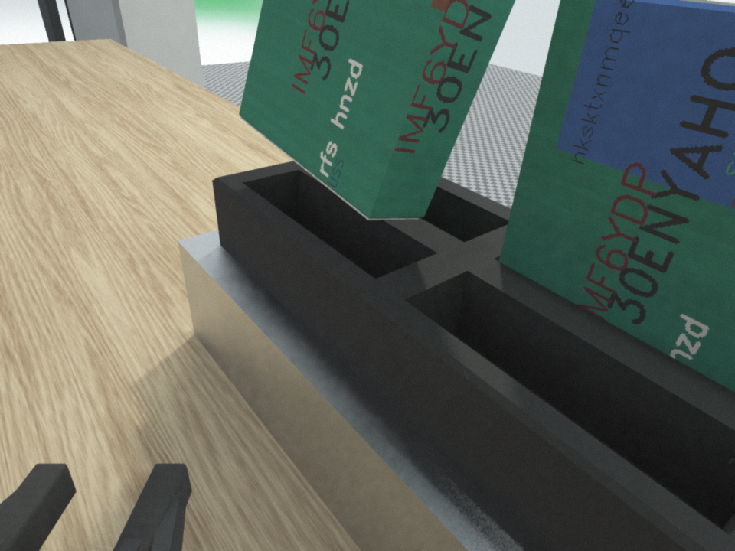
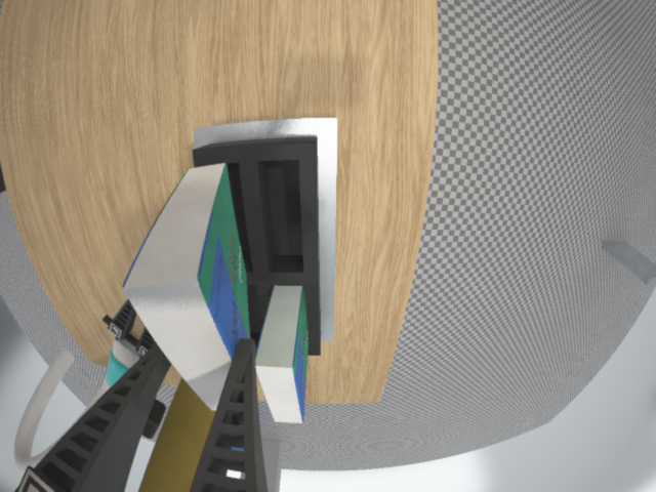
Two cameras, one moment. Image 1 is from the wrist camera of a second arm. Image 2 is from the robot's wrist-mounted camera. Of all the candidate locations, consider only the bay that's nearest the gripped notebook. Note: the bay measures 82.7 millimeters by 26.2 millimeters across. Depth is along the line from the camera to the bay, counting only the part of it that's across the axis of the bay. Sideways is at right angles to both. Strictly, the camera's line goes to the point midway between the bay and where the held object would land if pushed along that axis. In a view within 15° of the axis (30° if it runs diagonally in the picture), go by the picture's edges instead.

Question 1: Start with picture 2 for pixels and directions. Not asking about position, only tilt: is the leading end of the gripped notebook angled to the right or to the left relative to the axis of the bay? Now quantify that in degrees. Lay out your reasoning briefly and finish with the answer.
Leading end at (218, 226)
50 mm back along its center line: (211, 276)
If it were straight, that would be at (183, 269)
The difference has a component of 26.5 px to the right
At about 2.04 px/mm, that's 26.5 / 2.04 = 13.0 mm
Its tail end leans asin(13.0 / 50) = 15° that way, so its leading end points to the left
Answer: Left, 15°
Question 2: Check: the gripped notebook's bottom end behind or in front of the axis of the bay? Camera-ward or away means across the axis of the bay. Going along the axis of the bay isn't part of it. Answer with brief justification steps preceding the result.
Picture 2: leading end at (218, 226), bay at (228, 222)
Picture 1: leading end at (322, 164), bay at (329, 214)
Let g be the gap along the axis, d the offset away from picture 2's camera, and s the offset to the right in picture 2
s ≈ -3.5 mm
In picture 2 it looks 5.9 mm out along the axis: 0.52 g + 0.86 d + 0.02 s = 5.9
In picture 1 it looks 16.8 mm out along the axis: 0.89 g - 0.44 d - 0.08 s = 16.8
Solving: g = 16.9 mm, d = -3.3 mm
Answer: In front
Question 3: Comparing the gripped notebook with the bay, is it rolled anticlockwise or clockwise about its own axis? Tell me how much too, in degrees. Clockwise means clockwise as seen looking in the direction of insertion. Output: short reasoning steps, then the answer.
Across its leading end, its midline runs from (202, 228) to (234, 223)
Matched to the bay, that would run from (202, 228) to (234, 223)
So it's rolled about 0°
Answer: 0°
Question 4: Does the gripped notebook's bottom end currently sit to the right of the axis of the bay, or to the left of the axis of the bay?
Left
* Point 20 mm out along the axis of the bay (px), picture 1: (330, 160)
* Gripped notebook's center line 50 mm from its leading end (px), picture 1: (369, 9)
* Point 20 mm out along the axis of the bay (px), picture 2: (218, 234)
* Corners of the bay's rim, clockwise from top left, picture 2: (202, 165), (238, 162), (253, 272), (222, 271)
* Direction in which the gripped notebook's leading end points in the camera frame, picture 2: [-0.27, -0.55, 0.79]
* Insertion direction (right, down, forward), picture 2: [0.00, -0.48, 0.88]
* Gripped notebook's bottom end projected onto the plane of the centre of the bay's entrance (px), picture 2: (227, 216)
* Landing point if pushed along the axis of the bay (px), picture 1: (322, 209)
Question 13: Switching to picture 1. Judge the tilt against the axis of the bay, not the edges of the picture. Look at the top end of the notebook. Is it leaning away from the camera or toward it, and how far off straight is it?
Away from the camera, 4 degrees
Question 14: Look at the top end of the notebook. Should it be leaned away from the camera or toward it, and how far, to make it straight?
Toward the camera, 4 degrees
